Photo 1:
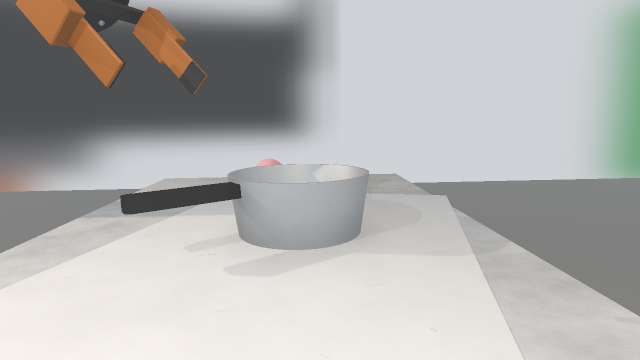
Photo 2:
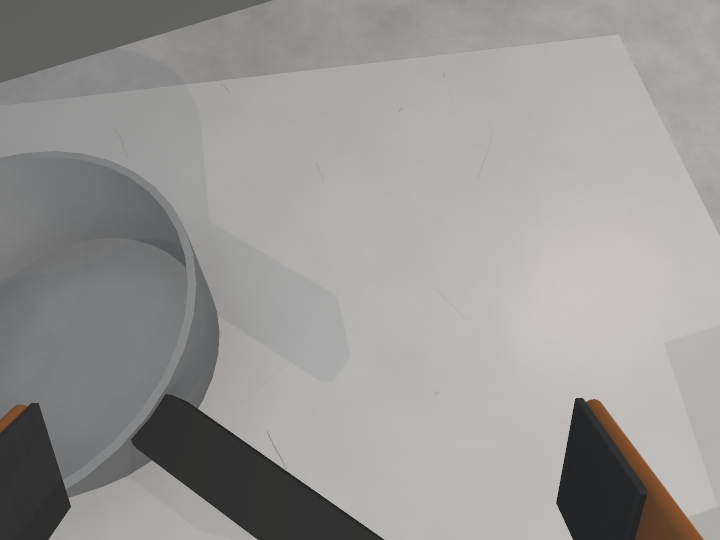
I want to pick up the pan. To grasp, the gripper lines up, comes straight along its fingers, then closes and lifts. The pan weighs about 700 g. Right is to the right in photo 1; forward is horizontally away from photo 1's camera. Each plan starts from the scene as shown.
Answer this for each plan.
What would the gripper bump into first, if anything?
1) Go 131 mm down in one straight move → The pan
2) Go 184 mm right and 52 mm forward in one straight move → Nothing
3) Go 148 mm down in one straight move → The pan
